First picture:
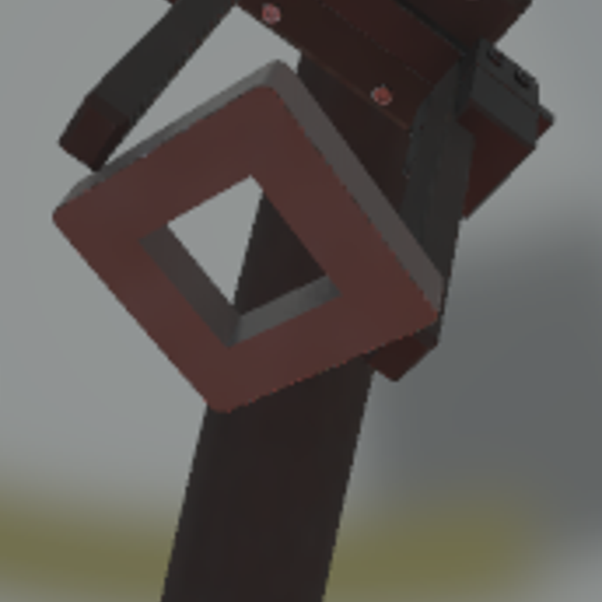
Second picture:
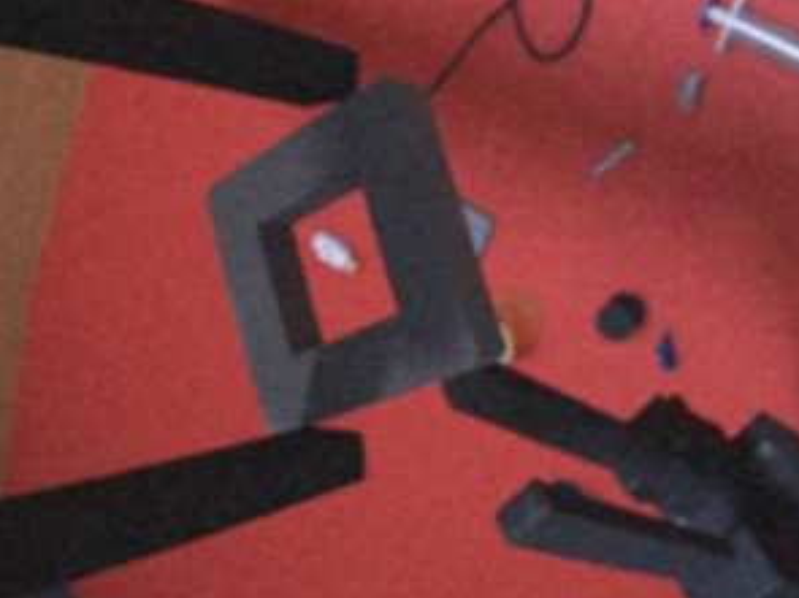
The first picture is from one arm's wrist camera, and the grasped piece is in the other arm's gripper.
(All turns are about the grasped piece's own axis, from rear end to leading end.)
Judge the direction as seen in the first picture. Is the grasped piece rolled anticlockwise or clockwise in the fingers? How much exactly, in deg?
19 degrees clockwise
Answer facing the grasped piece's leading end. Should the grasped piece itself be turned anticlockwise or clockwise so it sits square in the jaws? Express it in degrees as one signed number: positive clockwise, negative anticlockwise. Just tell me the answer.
-19
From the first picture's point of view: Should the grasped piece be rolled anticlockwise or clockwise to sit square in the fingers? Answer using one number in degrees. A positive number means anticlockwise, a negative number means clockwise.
+19
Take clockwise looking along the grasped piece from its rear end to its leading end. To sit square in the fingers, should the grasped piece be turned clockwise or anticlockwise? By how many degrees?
19 degrees clockwise
